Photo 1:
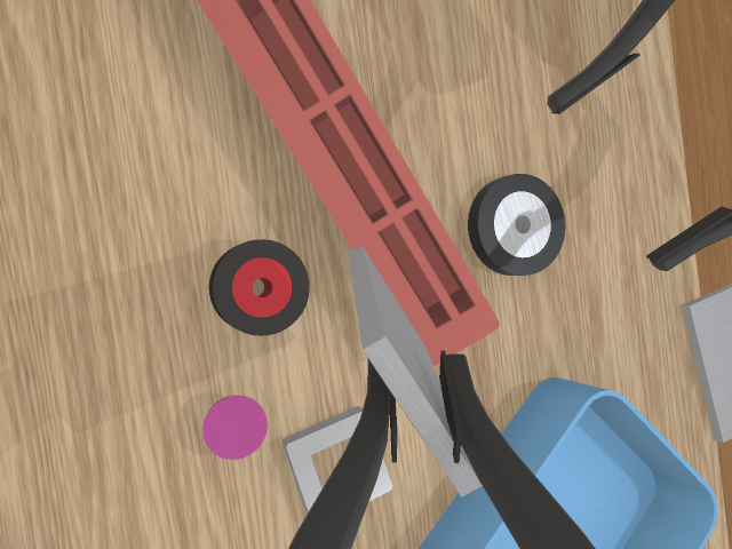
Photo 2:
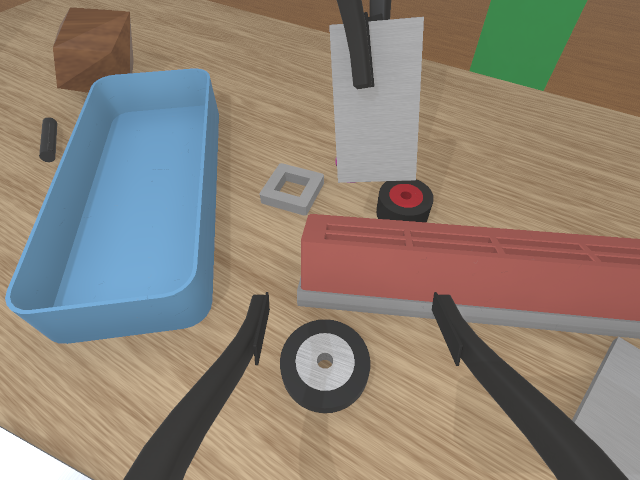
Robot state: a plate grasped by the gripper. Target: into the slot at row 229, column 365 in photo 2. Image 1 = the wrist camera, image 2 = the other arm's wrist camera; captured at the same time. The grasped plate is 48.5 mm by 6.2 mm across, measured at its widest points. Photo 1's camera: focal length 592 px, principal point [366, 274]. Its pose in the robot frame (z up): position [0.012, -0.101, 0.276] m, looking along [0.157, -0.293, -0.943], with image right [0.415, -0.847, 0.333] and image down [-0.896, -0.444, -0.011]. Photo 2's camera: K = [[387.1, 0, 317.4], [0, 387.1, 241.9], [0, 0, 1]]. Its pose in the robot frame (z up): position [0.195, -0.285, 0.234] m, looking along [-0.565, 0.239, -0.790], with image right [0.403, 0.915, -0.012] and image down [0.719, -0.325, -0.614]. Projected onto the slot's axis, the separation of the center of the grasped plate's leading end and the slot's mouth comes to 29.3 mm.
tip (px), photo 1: [387, 300]
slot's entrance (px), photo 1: [415, 276]
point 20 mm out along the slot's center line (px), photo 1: [420, 286]
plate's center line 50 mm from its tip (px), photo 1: [404, 355]
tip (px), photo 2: [376, 179]
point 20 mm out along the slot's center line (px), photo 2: [368, 201]
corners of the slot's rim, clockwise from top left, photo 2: [327, 224], [403, 230], [404, 235], [326, 229]
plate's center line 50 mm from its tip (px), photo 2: [376, 97]
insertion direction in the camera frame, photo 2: [-0.03, 0.86, 0.51]
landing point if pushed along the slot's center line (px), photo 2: [371, 220]
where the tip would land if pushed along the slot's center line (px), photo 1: [383, 285]
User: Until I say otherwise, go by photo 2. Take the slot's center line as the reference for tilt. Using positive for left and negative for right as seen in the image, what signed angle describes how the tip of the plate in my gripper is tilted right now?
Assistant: -6°
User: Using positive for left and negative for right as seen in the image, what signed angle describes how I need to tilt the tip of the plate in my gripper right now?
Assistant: 6°
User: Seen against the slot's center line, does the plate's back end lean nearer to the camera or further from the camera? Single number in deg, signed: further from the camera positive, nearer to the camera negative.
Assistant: 0
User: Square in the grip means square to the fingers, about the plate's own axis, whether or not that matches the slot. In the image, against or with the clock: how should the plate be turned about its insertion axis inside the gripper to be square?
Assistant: with the clock
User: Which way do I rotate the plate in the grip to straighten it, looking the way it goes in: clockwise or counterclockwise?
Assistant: clockwise
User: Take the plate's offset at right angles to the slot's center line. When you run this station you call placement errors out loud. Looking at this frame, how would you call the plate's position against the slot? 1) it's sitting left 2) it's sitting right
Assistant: 2
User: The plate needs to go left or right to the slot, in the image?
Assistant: Left
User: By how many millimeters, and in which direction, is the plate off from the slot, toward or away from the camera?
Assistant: 14 mm away from the camera
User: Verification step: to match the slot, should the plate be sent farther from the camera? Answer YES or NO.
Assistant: NO
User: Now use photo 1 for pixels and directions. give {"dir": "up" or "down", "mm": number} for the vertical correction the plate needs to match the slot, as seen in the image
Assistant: {"dir": "up", "mm": 4}
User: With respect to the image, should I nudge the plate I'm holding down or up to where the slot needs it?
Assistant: up
